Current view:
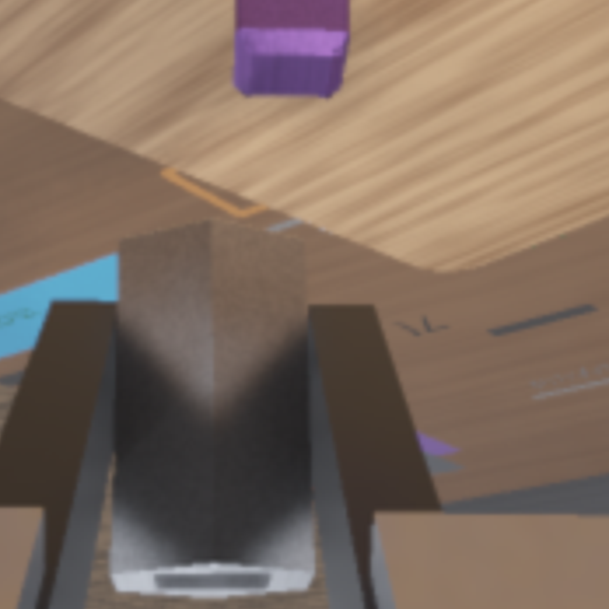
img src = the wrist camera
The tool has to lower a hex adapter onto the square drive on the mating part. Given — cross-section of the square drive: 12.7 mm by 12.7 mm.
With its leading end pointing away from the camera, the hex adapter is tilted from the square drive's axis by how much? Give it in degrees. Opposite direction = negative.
-3

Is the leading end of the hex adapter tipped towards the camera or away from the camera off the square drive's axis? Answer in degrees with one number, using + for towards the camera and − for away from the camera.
3

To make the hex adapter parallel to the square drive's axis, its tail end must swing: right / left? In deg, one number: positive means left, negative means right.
1

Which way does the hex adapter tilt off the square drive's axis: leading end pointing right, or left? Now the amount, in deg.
1° left

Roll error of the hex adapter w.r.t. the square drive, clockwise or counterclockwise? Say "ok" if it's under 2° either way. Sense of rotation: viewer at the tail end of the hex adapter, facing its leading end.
ok

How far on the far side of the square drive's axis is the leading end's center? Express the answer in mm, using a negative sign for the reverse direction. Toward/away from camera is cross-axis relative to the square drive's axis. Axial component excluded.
22.0

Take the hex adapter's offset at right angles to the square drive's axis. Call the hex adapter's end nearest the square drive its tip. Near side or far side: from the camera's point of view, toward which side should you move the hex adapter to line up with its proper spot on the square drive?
Near side

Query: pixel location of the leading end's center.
(211, 257)

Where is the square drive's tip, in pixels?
(290, 76)

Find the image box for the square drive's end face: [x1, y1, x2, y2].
[242, 49, 340, 101]

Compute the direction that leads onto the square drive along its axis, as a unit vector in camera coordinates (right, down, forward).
[0.00, -0.91, 0.41]

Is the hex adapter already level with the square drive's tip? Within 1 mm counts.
No

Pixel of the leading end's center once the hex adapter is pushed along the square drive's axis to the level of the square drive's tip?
(213, 167)

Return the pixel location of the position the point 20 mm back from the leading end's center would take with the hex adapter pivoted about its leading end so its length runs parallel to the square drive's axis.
(208, 411)
